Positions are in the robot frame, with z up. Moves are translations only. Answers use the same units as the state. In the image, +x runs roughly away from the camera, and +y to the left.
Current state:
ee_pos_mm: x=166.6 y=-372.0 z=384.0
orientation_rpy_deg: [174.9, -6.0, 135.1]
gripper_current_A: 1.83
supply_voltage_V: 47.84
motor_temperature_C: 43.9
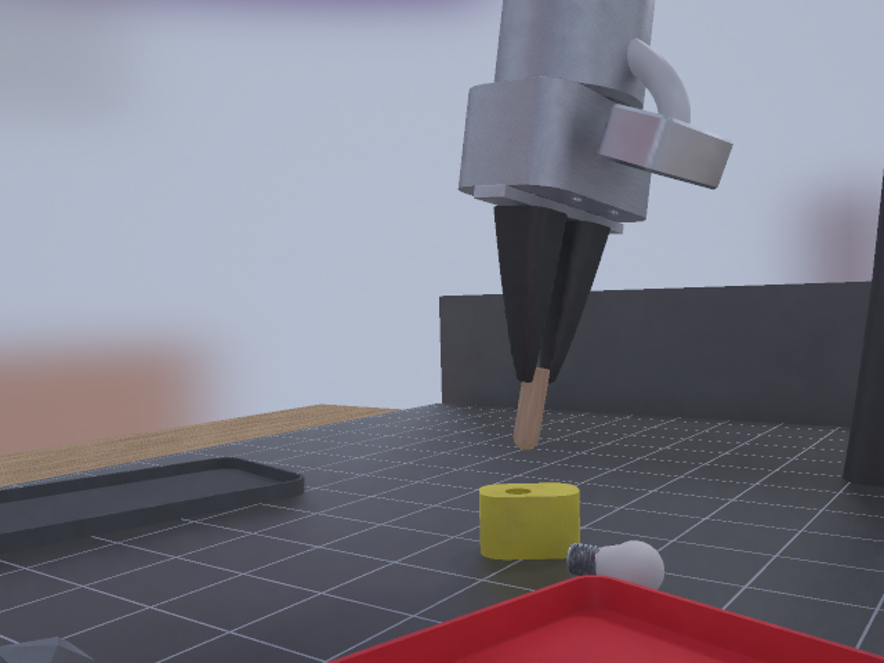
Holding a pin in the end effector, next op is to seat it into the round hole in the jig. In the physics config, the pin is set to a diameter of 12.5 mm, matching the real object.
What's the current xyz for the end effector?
x=166.6 y=-372.0 z=384.0
